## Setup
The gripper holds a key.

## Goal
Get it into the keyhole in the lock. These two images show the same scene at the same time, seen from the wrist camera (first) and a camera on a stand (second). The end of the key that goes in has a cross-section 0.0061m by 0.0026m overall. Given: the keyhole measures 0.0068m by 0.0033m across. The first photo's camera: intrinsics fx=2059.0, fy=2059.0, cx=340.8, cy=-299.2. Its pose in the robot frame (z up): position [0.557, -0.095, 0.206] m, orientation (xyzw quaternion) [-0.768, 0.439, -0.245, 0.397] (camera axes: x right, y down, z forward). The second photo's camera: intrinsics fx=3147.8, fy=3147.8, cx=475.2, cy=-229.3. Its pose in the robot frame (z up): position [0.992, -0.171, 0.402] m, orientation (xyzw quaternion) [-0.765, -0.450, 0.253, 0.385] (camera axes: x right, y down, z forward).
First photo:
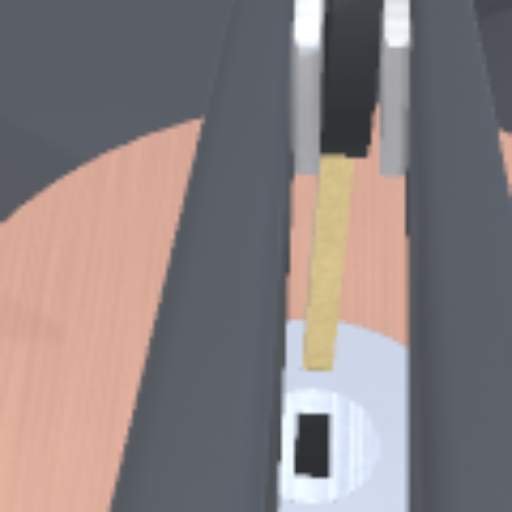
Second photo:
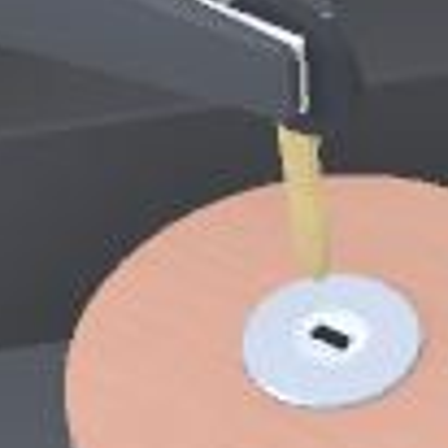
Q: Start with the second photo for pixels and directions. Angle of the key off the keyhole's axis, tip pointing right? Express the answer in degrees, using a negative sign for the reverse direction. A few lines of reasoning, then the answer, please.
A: Tip at [320, 275]
50 mm back along its center line: [284, 35]
If it were straight, that would be at [296, 29]
The difference has a component of 12.0 px left
At about 6.82 px/mm, that's 12.0 / 6.82 = 1.8 mm
Its back end leans asin(1.8 / 50) = 2° that way, so its tip points right
Answer: 2
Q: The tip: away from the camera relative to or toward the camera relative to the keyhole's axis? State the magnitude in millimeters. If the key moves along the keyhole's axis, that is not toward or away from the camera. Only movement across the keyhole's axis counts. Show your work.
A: The second photo: tip at [320, 275], keyhole at [331, 337]
The first photo: tip at [316, 361], keyhole at [312, 444]
Let g be the gap along the axis, d the offset away from the second photo's camera, and s the offset to the right in the second photo
s ≈ -0.8 mm
In the second photo it looks 9.6 mm out along the axis: 0.71 g + 0.71 d = 9.6
In the first photo it looks 6.8 mm out along the axis: 0.58 g - 0.52 d + 0.63 s = 6.8
Solving: g = 13.0 mm, d = 0.5 mm
Answer: 0.5 mm away
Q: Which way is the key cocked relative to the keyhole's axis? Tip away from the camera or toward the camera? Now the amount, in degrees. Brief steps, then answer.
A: Tip at [320, 275]
50 mm back along its center line: [284, 35]
If it were straight, that would be at [296, 29]
The difference has a component of 4.3 px toward the camera
At about 4.35 px/mm, that's 4.3 / 4.35 = 1.0 mm
Its back end leans asin(1.0 / 50) = 1° that way, so its tip points away from the camera
Answer: 1° away
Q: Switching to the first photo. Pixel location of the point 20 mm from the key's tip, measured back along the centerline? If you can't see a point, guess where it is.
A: [331, 208]
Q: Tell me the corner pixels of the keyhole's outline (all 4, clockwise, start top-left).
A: [296, 412], [331, 414], [329, 477], [293, 476]
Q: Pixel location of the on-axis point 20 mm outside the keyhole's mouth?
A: [317, 300]
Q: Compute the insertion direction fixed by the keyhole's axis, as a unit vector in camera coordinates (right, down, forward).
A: [-0.03, 0.82, 0.56]
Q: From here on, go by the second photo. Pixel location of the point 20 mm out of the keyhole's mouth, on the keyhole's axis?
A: [322, 245]
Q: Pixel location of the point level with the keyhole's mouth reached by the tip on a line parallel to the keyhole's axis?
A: [326, 335]
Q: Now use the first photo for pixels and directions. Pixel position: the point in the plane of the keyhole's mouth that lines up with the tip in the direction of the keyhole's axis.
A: [313, 453]
